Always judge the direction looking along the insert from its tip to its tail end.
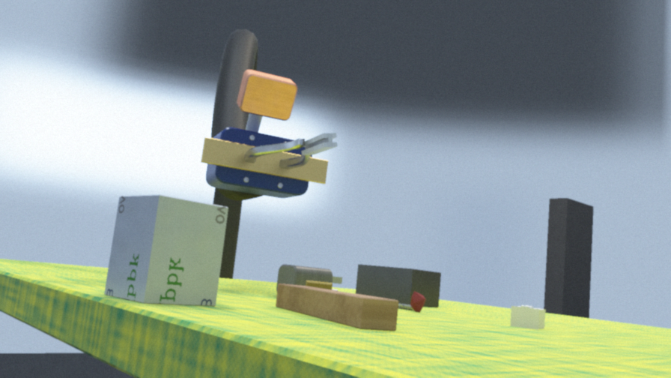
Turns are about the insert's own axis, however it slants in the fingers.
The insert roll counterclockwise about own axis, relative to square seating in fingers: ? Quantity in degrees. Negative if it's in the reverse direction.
+13
